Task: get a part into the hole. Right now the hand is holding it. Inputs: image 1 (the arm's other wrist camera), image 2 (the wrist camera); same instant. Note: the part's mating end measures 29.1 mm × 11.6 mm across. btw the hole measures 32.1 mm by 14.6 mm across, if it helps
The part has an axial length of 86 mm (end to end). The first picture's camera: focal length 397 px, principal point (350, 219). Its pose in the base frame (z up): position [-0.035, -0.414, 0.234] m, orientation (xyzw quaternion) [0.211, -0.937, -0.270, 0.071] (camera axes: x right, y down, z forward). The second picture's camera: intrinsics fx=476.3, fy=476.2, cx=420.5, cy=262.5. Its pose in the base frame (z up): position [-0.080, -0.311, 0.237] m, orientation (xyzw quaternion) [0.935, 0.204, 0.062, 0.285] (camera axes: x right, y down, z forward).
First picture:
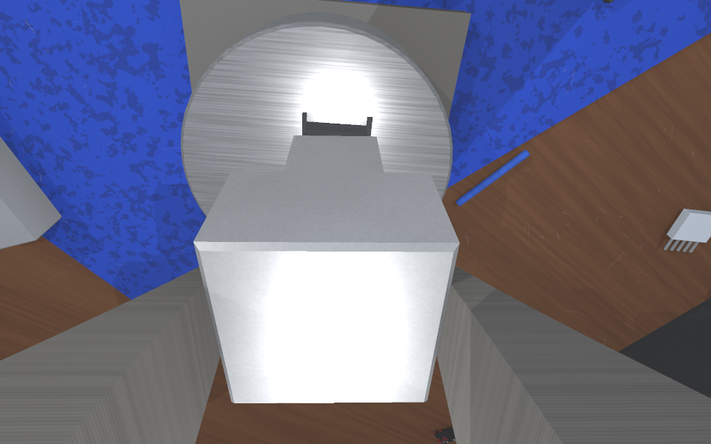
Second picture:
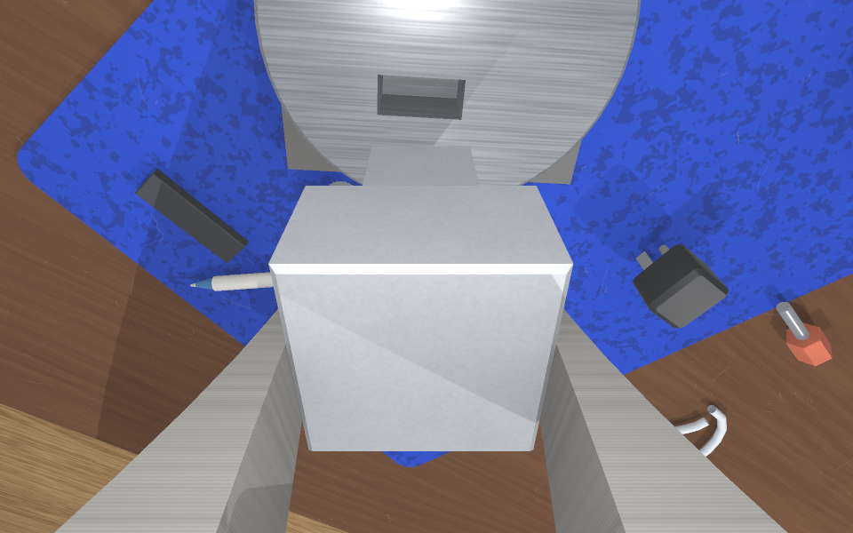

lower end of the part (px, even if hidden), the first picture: (335, 150)
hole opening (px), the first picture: (336, 129)
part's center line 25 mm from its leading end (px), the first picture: (334, 181)
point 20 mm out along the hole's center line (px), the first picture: (336, 146)
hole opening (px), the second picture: (420, 97)
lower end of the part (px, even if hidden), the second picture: (420, 163)
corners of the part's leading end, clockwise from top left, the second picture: (376, 148), (465, 148), (463, 177), (378, 177)
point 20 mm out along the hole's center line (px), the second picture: (420, 113)
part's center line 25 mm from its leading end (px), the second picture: (420, 199)
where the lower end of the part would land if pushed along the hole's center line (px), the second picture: (420, 119)
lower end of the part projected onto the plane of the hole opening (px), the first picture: (336, 112)

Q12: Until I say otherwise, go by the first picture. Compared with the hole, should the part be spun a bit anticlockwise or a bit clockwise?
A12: clockwise

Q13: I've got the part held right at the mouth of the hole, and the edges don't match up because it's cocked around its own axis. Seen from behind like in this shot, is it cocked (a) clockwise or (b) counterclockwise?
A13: b

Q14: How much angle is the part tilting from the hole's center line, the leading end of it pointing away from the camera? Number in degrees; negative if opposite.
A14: 0

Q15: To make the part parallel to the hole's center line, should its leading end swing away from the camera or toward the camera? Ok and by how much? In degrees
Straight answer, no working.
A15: 0°

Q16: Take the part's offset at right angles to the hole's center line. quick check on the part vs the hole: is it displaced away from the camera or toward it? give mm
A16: toward the camera, 8 mm

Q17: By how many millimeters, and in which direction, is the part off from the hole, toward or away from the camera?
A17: 8 mm toward the camera
